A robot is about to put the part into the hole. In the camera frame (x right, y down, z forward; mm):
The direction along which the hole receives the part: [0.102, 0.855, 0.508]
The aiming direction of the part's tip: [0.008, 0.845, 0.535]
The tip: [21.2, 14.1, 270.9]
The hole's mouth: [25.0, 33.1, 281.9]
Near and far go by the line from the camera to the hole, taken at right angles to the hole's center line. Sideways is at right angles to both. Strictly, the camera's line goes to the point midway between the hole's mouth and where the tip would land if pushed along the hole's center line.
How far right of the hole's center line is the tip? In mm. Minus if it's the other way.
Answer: -2

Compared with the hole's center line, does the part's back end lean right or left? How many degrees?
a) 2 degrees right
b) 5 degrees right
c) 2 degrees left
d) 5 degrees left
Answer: b

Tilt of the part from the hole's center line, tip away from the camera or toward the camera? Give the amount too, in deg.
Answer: 1 degree away
